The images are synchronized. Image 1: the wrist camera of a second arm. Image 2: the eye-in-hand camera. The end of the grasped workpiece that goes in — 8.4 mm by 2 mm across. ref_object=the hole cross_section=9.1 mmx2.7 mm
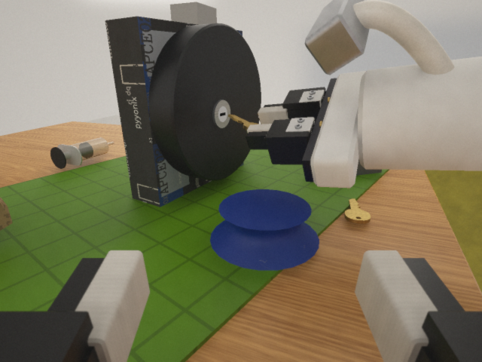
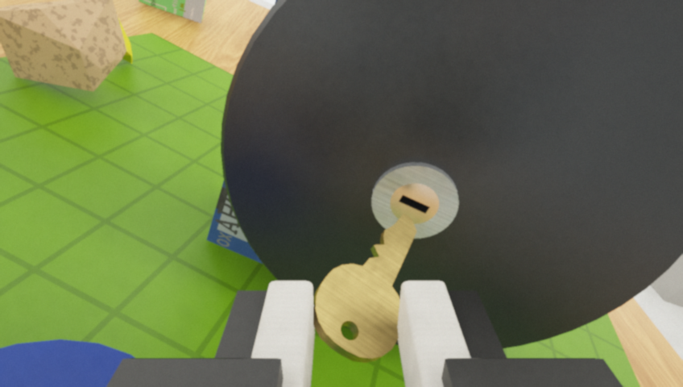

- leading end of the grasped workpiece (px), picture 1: (229, 115)
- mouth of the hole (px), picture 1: (222, 114)
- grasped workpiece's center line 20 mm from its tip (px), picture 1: (244, 122)
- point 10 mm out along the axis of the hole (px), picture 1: (231, 115)
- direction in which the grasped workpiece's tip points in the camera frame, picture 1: [-0.69, -0.45, 0.57]
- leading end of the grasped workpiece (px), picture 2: (405, 217)
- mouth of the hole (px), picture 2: (414, 204)
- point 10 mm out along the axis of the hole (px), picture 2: (414, 223)
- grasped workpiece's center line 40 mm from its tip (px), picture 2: (344, 337)
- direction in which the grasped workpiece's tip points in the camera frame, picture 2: [0.43, -0.57, 0.70]
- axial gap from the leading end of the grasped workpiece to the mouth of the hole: 9.0 mm
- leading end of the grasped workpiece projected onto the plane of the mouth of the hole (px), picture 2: (406, 200)
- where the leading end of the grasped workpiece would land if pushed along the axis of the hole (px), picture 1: (221, 114)

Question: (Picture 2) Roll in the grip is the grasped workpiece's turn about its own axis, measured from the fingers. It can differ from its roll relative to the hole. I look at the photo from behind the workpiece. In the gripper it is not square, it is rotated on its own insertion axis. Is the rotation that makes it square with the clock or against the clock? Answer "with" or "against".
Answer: against

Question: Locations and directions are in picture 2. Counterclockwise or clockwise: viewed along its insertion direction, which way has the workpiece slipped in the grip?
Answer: It has slipped clockwise in the grip.

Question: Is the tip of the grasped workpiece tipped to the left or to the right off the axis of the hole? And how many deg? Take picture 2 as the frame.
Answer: right, 17.3°

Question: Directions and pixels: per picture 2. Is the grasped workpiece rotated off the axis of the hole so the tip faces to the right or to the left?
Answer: right

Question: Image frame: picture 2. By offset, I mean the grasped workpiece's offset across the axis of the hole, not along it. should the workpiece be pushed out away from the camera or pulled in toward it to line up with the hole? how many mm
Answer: pushed out away from the camera, 1.3 mm

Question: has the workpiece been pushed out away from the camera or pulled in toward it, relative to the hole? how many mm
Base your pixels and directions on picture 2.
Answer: pulled in toward the camera, 1.3 mm

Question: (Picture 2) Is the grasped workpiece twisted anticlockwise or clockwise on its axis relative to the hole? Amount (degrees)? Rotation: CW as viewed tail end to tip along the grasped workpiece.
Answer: clockwise, 3.5°

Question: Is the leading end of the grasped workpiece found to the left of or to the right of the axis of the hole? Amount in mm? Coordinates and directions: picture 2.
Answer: left, 2.4 mm

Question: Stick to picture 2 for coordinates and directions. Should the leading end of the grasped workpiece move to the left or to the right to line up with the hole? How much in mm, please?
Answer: right, 2.4 mm

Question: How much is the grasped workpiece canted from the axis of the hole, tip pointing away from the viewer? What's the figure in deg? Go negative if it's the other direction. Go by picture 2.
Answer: -5.8

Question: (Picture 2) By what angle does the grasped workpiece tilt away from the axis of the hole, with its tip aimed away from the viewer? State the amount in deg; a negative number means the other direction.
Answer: -5.8
